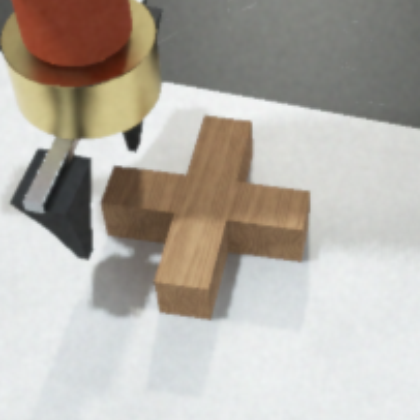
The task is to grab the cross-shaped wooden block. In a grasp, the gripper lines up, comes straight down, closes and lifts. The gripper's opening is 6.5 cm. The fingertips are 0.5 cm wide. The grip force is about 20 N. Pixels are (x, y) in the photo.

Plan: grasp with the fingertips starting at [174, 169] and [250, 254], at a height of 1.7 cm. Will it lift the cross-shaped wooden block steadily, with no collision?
Yes.
